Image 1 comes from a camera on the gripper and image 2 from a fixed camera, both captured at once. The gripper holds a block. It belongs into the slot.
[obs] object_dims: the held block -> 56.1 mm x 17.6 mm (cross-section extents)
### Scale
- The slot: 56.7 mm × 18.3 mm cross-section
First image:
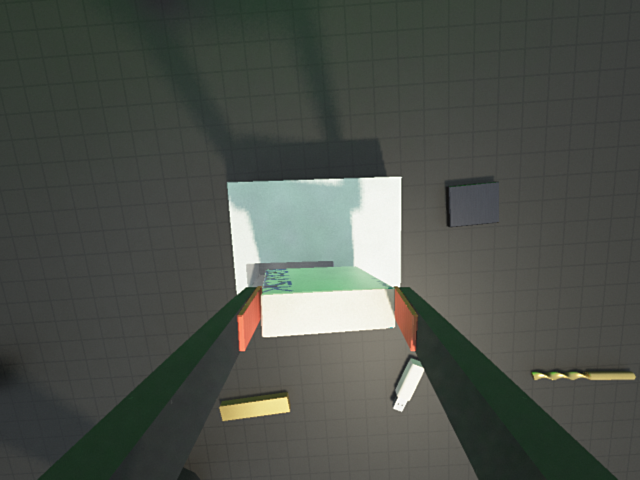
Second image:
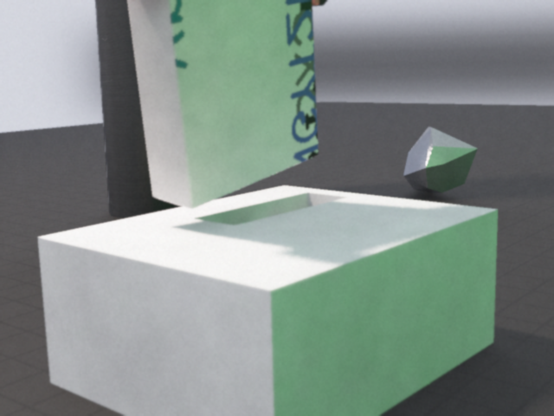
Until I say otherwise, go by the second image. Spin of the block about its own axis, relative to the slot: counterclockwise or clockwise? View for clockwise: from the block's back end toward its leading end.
clockwise
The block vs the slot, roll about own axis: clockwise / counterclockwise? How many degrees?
2° clockwise
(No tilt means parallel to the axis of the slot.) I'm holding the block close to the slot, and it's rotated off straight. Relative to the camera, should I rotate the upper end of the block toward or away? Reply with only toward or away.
away
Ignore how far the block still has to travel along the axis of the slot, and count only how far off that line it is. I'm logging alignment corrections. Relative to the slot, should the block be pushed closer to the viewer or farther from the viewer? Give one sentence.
It should be pushed farther from the viewer.
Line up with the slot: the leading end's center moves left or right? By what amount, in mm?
10.7 mm right
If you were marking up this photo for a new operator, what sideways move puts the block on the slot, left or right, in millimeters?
Right, 10.7 mm
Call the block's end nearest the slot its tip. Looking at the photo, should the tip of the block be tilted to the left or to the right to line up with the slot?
To the left.
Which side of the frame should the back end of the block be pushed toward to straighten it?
Right
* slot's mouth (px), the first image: (290, 275)
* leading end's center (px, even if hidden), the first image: (312, 282)
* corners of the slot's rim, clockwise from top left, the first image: (245, 263), (333, 260), (334, 288), (247, 290)
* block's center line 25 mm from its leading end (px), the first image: (318, 291)
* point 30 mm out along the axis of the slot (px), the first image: (283, 291)
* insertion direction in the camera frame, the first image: [0.00, -0.18, 0.98]
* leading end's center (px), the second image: (240, 175)
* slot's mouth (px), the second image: (274, 207)
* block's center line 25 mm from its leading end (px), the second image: (233, 95)
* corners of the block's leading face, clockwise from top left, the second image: (153, 197), (279, 147), (317, 155), (192, 209)
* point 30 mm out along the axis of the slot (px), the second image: (272, 114)
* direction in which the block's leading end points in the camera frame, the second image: [0.06, 0.92, 0.39]
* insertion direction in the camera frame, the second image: [0.02, 0.98, 0.20]
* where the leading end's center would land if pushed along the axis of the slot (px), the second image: (241, 214)
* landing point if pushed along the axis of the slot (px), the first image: (313, 276)
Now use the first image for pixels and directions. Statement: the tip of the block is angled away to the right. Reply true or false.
false
